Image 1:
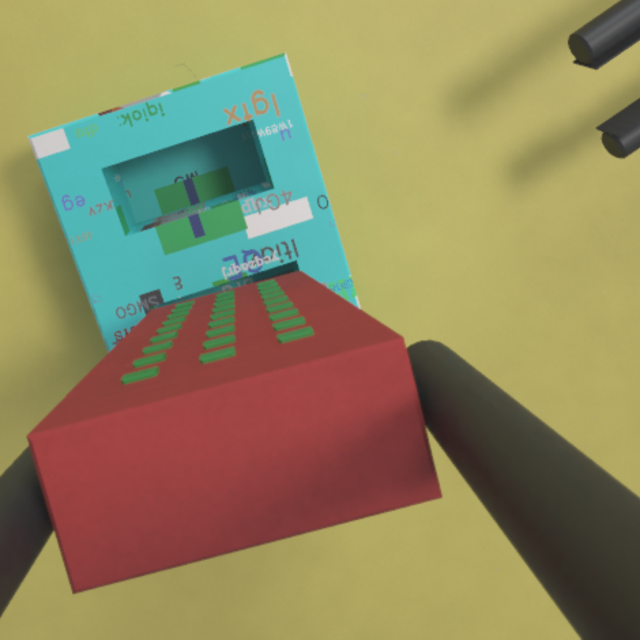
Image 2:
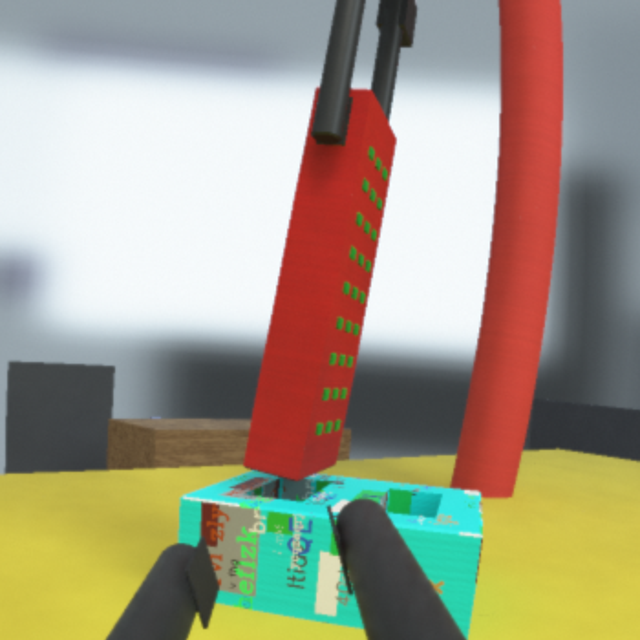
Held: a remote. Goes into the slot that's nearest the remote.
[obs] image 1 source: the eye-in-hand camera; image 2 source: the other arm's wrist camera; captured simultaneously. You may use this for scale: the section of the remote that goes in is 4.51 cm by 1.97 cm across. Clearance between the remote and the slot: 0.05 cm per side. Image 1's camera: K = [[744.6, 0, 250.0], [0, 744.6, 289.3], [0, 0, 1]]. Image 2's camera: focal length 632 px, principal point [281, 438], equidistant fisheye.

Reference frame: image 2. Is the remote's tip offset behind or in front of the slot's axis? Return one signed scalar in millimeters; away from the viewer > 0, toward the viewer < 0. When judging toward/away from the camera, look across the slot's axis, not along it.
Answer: 0.0
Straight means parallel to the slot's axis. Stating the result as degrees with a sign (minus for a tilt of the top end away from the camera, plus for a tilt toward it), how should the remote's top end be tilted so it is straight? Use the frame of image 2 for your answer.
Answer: -3°
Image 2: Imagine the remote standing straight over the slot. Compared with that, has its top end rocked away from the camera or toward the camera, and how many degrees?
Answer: Toward the camera, 3 degrees.
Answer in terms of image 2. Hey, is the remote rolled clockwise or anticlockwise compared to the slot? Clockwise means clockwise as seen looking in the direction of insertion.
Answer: clockwise
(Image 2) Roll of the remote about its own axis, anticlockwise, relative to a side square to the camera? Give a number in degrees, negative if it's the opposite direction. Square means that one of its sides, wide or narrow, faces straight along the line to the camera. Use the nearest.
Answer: -18
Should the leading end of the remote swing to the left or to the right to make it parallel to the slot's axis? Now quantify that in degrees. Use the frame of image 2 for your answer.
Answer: right, 7 degrees
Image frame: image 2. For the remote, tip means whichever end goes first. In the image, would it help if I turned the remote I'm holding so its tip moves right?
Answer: Yes
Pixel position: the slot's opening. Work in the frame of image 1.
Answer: [234, 315]
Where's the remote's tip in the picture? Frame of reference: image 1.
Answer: [234, 322]
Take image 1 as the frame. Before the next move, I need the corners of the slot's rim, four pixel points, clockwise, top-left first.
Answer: [150, 306], [296, 260], [316, 323], [172, 369]
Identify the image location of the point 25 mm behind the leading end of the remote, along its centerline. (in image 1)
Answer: [235, 334]
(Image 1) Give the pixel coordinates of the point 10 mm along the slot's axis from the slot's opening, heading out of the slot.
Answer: [234, 323]
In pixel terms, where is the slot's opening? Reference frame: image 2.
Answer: [291, 487]
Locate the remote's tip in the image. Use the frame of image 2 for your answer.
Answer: [292, 467]
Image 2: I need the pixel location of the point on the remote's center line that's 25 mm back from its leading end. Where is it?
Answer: [305, 399]
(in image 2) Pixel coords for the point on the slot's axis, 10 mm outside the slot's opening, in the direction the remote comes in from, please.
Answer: [293, 460]
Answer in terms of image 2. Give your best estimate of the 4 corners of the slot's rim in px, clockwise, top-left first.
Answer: [242, 494], [283, 476], [333, 482], [302, 502]
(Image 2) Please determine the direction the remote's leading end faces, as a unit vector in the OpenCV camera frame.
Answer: [-0.18, 0.97, 0.15]
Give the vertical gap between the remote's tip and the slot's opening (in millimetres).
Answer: 7.6 mm
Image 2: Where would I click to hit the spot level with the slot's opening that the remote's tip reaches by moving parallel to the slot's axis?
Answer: [291, 487]
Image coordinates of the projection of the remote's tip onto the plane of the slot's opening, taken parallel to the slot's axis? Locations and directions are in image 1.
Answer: [234, 316]
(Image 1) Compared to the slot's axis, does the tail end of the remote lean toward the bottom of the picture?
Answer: no
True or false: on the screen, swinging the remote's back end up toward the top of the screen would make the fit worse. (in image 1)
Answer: True
